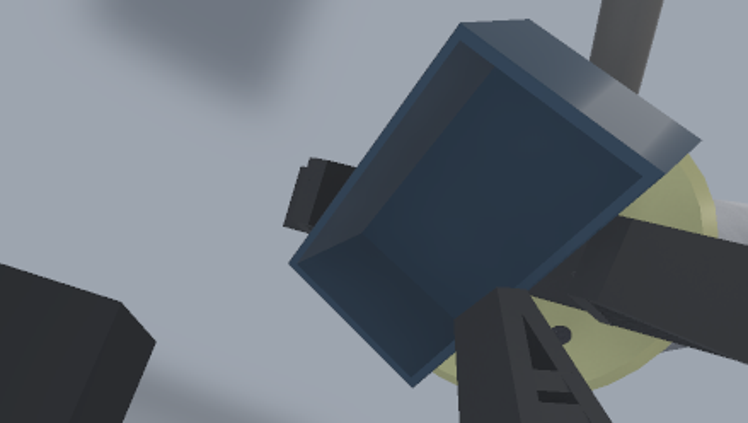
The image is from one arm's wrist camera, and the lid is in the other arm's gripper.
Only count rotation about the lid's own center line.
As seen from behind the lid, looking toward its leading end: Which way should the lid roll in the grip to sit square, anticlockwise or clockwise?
clockwise

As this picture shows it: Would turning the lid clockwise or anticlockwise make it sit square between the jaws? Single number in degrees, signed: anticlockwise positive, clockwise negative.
29
